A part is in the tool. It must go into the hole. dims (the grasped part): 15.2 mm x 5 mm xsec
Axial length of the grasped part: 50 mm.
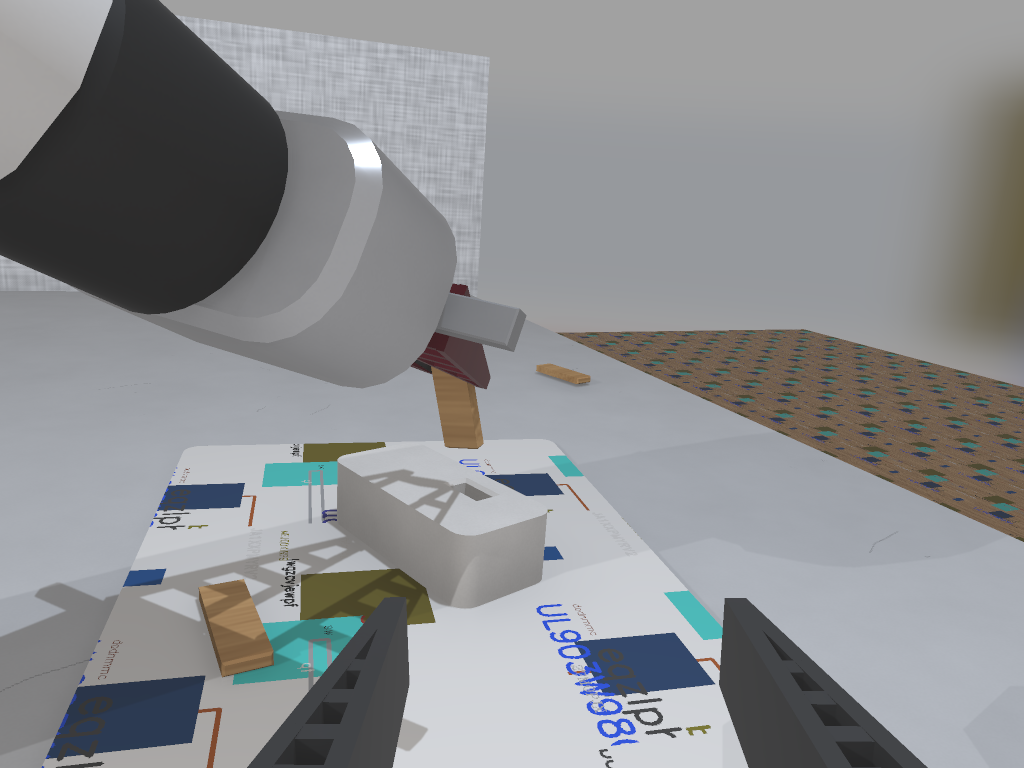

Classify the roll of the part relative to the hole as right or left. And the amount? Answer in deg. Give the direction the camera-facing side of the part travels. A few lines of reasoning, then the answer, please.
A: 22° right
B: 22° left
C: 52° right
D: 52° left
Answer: Across its bottom, its midline runs from [450, 446] to [479, 447]
Matched to the hole, that would run from [454, 443] to [474, 450]
So it's rolled about 22° right
=> A
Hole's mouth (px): [471, 488]
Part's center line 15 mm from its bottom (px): [458, 411]
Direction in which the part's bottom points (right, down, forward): [0.14, 0.95, 0.27]
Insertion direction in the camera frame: [-0.06, 0.97, 0.25]
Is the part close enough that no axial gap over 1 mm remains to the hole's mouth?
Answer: No
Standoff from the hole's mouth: 17.8 mm
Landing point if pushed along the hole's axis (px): [462, 488]
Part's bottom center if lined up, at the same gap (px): [473, 447]
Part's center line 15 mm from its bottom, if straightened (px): [466, 410]
